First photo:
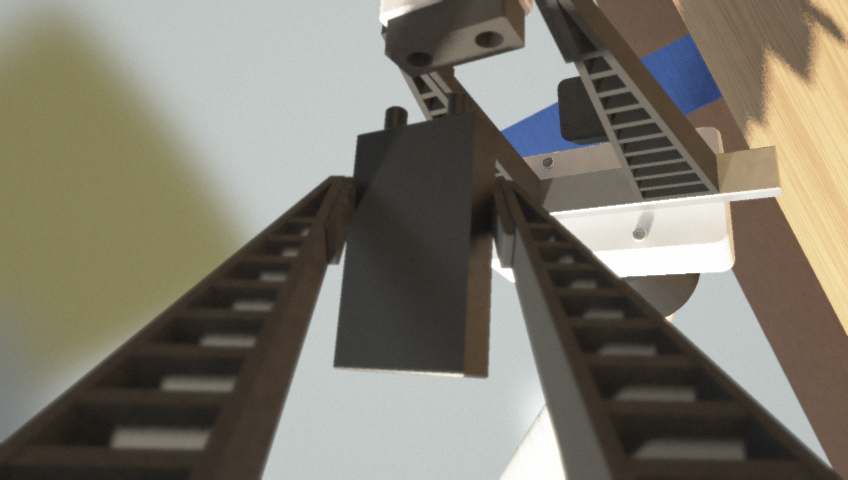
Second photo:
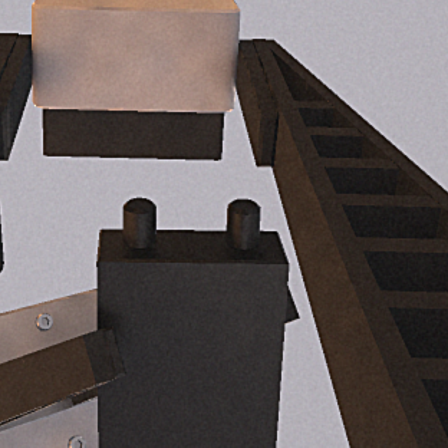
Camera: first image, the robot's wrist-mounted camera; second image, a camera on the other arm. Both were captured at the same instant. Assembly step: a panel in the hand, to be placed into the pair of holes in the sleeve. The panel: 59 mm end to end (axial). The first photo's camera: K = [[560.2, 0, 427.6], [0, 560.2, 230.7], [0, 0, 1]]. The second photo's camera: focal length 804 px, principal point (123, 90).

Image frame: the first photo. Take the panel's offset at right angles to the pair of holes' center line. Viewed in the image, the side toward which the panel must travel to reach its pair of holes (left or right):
Right

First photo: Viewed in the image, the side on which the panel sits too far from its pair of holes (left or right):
Left

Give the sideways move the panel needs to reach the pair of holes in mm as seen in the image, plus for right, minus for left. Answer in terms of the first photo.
+5.2 mm

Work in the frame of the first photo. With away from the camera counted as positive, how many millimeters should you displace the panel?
-10.2 mm

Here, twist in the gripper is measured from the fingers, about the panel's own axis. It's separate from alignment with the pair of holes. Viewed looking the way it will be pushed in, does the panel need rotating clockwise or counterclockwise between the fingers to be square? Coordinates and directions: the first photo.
clockwise

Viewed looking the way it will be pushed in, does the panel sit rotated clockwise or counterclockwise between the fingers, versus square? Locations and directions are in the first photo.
counterclockwise

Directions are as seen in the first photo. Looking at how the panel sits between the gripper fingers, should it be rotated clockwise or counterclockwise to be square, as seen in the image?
Clockwise
